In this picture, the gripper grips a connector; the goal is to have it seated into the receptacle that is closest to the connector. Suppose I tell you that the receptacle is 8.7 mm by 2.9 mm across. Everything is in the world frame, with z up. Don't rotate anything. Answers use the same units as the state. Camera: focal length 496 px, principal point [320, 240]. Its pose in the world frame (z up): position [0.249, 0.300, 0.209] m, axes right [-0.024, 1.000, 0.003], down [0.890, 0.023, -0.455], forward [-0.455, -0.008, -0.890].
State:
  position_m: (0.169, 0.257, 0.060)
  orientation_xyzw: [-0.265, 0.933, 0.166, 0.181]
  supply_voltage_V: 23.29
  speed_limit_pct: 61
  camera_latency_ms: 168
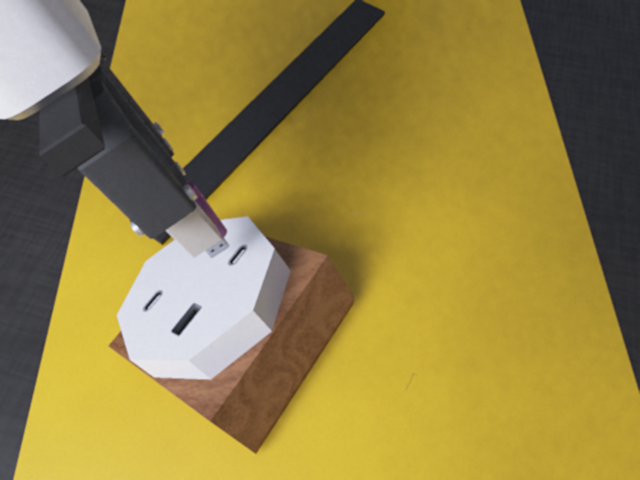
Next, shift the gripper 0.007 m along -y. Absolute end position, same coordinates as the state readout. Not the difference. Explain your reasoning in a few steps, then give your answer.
Now at (0.169, 0.257, 0.060)
Move by (0.000, -0.007, 0.000)
x: 0.169 + 0.000 = 0.169
y: 0.257 - 0.007 = 0.250
z: 0.060 + 0.000 = 0.060
Final answer: (0.169, 0.250, 0.060)
